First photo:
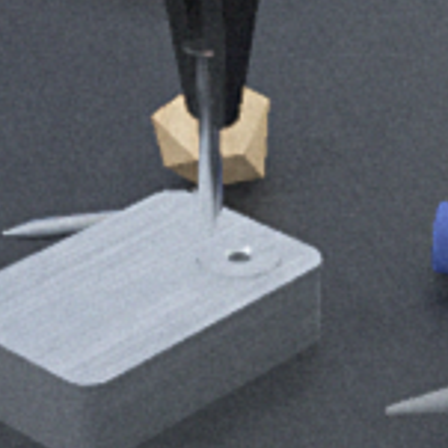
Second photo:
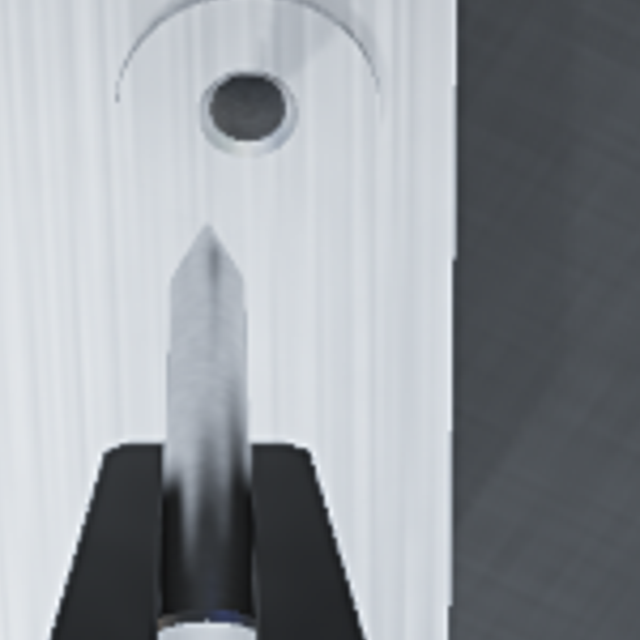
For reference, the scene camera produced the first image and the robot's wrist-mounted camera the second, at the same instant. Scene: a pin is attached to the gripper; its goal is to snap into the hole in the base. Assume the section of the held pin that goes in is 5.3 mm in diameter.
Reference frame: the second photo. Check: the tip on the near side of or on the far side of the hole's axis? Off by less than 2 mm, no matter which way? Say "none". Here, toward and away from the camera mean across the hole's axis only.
Far side
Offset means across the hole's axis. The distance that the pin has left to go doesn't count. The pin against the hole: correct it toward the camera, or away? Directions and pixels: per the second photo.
toward the camera
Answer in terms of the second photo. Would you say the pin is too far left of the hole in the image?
Yes
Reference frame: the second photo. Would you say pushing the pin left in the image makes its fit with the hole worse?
Yes
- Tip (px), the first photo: (211, 237)
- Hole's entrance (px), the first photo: (239, 254)
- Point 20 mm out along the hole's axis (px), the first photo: (238, 178)
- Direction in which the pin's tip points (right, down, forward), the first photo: [0.03, 0.87, 0.50]
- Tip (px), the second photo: (207, 228)
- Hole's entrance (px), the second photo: (247, 114)
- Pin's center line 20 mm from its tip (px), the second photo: (207, 392)
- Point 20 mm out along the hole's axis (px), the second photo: (252, 263)
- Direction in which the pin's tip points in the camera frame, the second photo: [0.00, -0.39, 0.92]
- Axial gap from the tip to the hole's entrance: 5.9 mm
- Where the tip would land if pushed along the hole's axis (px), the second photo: (207, 186)
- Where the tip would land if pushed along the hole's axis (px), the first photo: (211, 259)
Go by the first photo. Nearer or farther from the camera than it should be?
nearer
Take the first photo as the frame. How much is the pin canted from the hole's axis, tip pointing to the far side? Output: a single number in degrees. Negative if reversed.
0
